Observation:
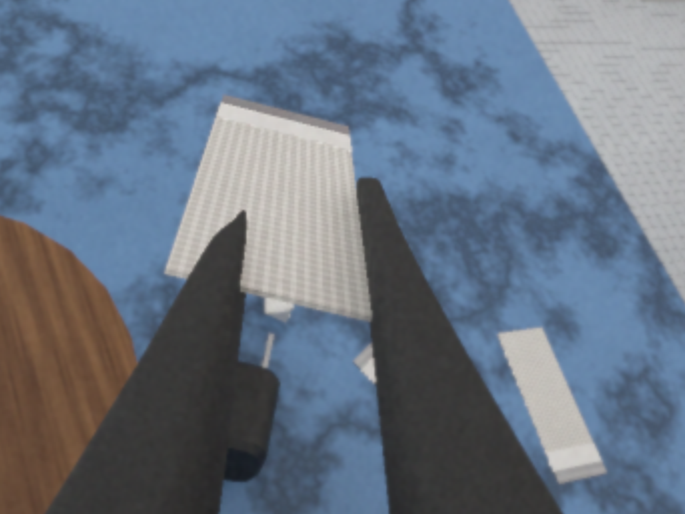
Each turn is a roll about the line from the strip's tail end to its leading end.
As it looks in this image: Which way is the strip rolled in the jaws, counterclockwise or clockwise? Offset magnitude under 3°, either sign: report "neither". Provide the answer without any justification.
Clockwise
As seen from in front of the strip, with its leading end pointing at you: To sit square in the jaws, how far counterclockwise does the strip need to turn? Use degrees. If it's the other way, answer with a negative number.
-15
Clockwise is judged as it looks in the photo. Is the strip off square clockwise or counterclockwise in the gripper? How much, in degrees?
Clockwise, 15°
